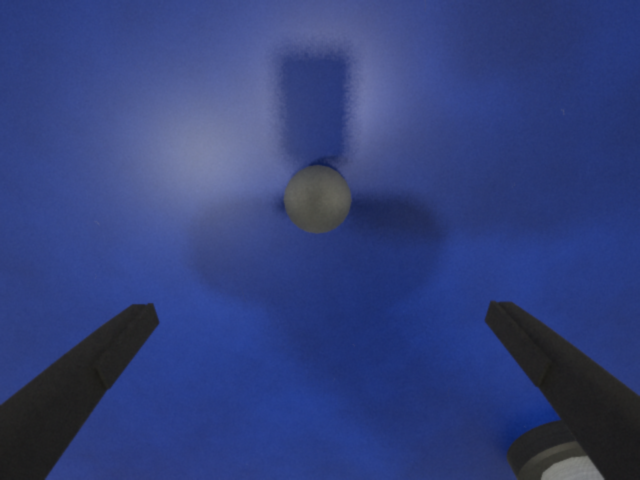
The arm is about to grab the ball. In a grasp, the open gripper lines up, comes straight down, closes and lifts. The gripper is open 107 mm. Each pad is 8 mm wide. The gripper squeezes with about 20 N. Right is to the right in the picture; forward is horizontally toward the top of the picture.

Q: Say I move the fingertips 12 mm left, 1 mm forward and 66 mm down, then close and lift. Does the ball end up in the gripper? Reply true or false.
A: false

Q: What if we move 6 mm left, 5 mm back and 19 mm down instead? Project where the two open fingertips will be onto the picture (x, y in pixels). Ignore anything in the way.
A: (171, 291) and (442, 290)

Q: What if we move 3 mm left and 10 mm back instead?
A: (156, 336) and (470, 334)

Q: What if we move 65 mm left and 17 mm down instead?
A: (10, 283) and (291, 281)

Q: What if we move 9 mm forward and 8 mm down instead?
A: (162, 277) and (480, 275)

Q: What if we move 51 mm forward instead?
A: (106, 148) and (539, 144)

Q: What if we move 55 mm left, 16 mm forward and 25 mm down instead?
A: (38, 237) and (318, 234)

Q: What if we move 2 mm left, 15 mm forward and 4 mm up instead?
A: (129, 281) and (500, 279)

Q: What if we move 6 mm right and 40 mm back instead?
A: (199, 395) and (475, 393)
